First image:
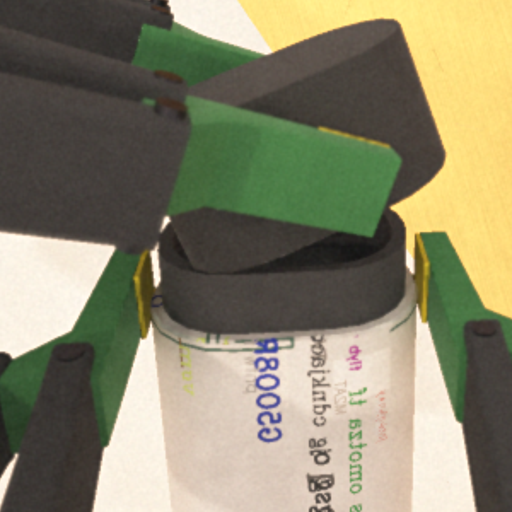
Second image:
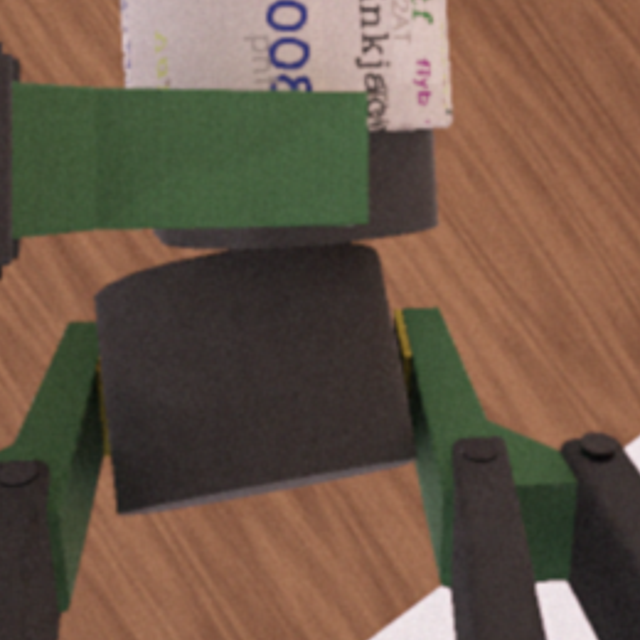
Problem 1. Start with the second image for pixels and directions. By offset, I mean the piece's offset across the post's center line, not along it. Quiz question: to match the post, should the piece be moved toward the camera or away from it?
Toward it

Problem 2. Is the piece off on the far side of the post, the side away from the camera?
Yes

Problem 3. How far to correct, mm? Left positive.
-7.4 mm

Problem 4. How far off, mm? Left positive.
7.4 mm

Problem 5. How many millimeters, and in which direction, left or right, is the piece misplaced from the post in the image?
7.4 mm, left

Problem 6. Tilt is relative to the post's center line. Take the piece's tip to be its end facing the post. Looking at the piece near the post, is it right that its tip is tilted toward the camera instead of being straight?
No

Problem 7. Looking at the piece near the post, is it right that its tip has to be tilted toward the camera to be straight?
Yes

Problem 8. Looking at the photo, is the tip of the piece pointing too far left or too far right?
It's pointing too far left.

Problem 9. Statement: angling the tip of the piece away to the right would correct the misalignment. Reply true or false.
true
